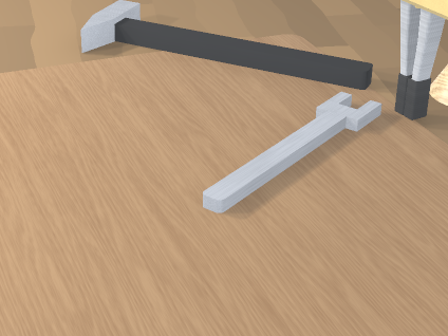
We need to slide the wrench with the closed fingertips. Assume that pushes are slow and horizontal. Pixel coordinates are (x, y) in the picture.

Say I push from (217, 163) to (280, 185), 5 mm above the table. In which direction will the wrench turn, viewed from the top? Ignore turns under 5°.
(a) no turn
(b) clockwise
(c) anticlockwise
c

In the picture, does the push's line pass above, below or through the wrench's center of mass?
Below it

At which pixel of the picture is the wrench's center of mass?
(300, 143)
